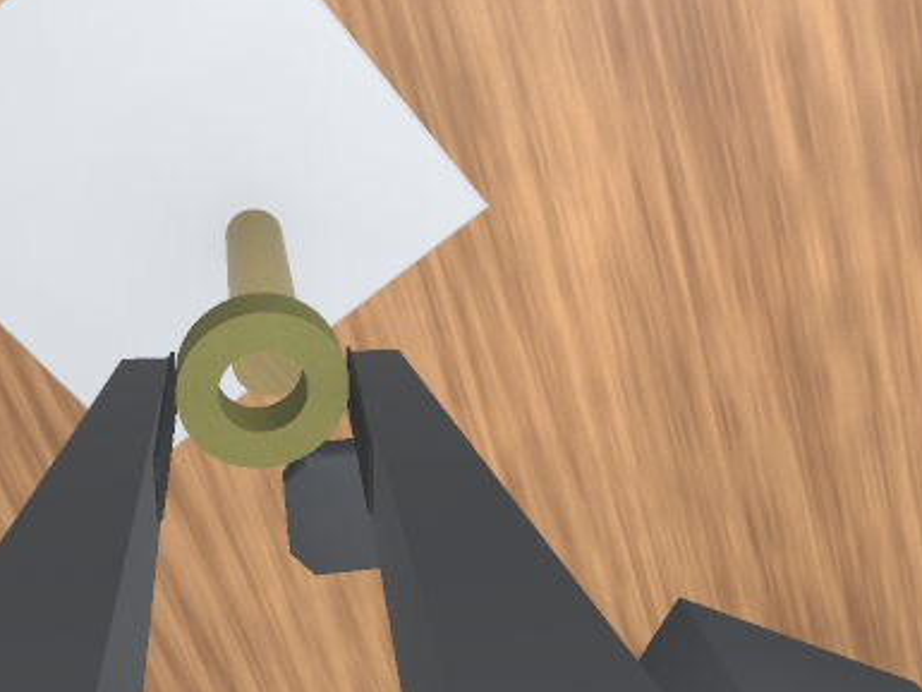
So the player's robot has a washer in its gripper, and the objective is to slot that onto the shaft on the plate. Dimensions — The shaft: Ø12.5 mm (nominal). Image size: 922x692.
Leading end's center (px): (258, 368)
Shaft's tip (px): (270, 361)
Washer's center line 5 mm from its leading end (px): (262, 385)
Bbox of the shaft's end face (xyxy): [232, 326, 308, 395]
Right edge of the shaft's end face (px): (308, 357)
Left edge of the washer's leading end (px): (176, 380)
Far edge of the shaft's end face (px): (274, 395)
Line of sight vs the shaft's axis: 30°
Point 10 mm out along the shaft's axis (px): (274, 395)
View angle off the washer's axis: 31°

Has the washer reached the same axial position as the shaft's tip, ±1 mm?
No
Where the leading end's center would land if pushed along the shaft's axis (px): (257, 355)

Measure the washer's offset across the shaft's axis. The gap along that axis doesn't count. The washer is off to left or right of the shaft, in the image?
Left

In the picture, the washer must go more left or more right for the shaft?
More right

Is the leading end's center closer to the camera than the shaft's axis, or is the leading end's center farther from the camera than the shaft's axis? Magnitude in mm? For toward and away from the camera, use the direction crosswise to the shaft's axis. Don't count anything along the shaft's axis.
Closer, 1.4 mm

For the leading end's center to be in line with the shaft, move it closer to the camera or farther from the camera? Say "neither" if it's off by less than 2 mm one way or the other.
neither
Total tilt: 2°
